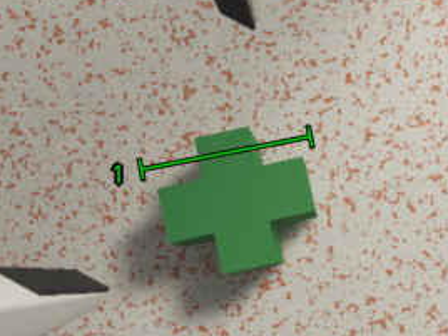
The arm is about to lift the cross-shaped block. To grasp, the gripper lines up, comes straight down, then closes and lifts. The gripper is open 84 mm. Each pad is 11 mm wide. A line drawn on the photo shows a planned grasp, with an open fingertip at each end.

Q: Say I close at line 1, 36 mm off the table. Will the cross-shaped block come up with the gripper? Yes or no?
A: No
